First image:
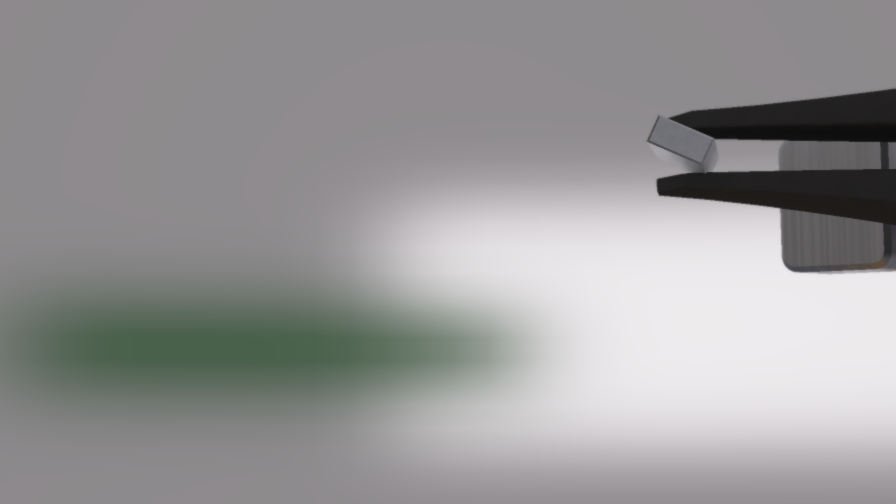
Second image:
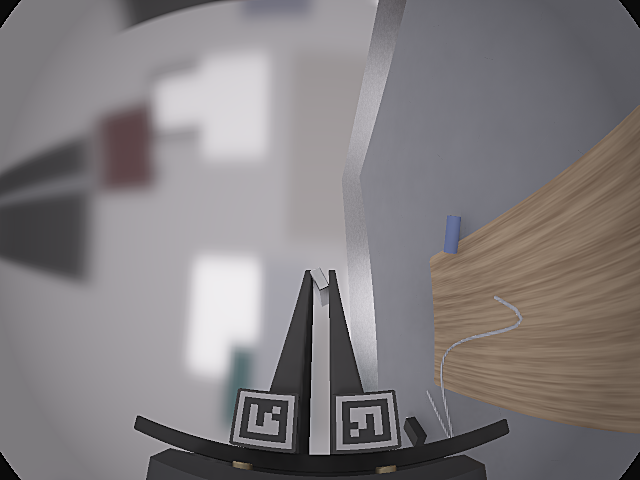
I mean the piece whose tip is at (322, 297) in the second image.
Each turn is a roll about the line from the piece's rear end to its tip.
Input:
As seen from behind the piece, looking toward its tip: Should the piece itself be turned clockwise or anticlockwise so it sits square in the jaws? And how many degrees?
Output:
26° clockwise
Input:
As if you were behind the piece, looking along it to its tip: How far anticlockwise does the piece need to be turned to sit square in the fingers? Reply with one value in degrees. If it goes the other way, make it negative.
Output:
-26
